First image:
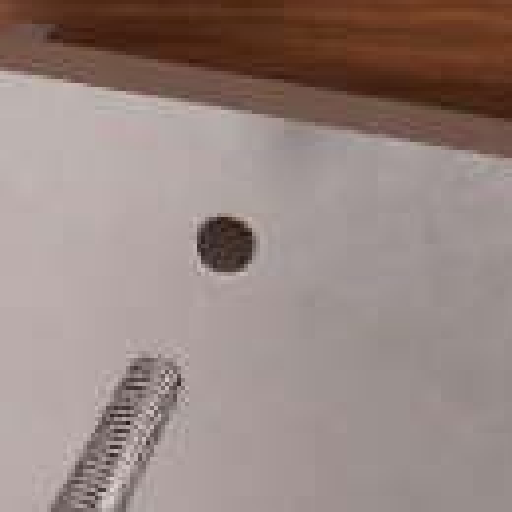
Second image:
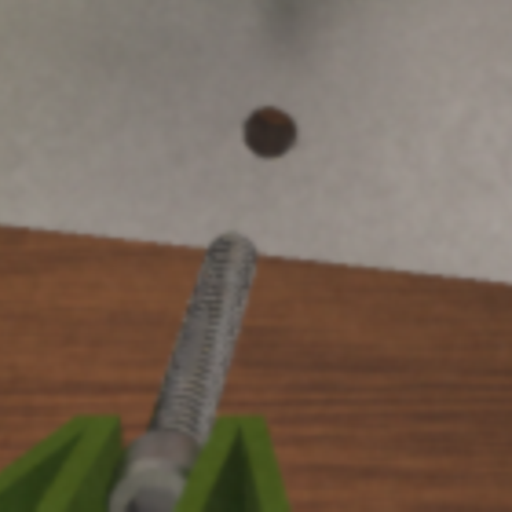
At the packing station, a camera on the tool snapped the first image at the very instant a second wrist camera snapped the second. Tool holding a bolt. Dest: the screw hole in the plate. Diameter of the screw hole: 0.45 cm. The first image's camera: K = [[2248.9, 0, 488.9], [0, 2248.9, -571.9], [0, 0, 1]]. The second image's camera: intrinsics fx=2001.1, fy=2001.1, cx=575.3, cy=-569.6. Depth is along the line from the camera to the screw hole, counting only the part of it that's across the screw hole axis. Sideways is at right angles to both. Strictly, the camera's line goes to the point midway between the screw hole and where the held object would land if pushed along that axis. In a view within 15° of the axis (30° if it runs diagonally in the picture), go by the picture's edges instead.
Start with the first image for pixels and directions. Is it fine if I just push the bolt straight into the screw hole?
Yes. It's lined up and straight, so guide it straight in.
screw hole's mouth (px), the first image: (224, 247)
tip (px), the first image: (156, 378)
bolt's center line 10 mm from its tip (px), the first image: (114, 459)
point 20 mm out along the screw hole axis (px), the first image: (154, 382)
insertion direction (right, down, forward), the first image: [0.11, -0.08, 0.99]
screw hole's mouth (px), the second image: (268, 134)
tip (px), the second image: (232, 255)
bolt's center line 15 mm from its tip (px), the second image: (196, 372)
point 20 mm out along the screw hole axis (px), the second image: (231, 258)
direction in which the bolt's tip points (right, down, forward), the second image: [-0.01, -0.11, 0.99]
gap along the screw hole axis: 19.6 mm
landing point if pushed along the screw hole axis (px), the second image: (268, 135)
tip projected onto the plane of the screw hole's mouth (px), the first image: (224, 246)
